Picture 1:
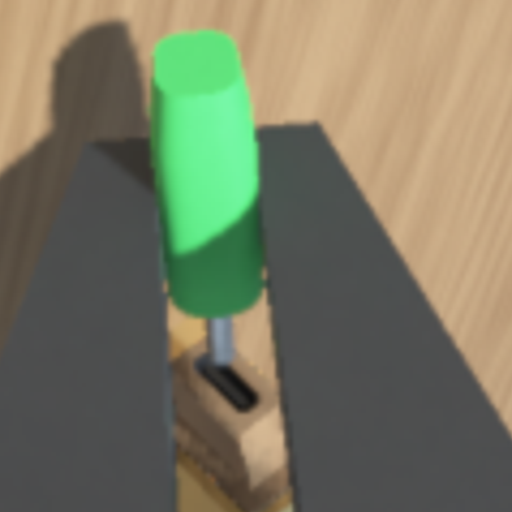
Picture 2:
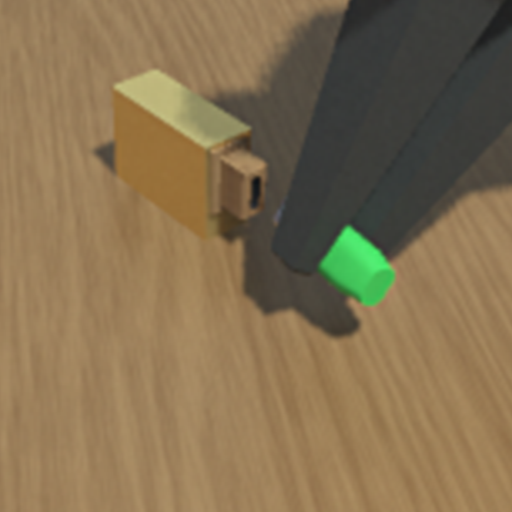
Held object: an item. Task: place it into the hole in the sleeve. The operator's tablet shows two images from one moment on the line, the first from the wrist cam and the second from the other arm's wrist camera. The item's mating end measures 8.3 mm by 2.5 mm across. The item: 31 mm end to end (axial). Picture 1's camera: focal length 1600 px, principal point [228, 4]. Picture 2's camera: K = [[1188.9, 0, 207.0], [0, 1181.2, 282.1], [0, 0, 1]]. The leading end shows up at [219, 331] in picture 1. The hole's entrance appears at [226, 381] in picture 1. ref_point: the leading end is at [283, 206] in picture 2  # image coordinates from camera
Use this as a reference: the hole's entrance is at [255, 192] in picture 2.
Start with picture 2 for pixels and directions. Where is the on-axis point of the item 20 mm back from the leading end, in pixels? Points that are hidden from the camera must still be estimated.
[342, 256]
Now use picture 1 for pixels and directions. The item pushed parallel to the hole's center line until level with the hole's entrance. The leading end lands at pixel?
[234, 389]
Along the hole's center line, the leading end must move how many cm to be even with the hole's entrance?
0.90 cm
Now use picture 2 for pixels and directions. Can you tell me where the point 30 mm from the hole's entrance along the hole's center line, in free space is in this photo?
[355, 260]
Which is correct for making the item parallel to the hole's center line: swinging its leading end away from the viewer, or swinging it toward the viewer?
toward
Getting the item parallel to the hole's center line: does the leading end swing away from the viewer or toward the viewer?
toward
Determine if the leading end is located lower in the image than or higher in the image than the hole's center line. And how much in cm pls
0.09 cm higher
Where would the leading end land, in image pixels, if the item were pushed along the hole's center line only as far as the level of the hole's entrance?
[255, 187]
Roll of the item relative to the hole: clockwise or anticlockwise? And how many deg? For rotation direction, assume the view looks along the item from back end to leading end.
33.7 degrees clockwise
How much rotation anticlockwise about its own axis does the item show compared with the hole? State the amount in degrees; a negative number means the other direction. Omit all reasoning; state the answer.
-33.7
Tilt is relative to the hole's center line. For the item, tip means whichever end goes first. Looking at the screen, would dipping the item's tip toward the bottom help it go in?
Yes
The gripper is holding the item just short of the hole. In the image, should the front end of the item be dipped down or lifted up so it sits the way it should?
down
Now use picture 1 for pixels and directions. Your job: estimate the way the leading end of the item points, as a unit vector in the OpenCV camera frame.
[0.06, 0.81, 0.59]
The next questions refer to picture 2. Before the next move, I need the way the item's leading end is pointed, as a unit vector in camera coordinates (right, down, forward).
[-0.53, -0.54, 0.65]
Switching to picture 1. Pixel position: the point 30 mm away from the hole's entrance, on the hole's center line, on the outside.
[170, 166]
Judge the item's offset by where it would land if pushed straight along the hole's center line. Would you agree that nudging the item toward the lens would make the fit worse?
Yes
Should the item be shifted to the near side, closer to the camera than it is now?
No
